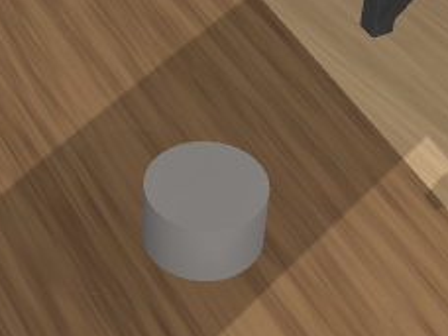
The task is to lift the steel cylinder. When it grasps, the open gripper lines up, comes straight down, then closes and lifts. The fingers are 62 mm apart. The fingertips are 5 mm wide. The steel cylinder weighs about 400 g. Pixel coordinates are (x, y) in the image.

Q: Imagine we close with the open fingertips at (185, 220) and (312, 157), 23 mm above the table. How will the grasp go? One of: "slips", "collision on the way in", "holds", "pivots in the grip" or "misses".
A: collision on the way in
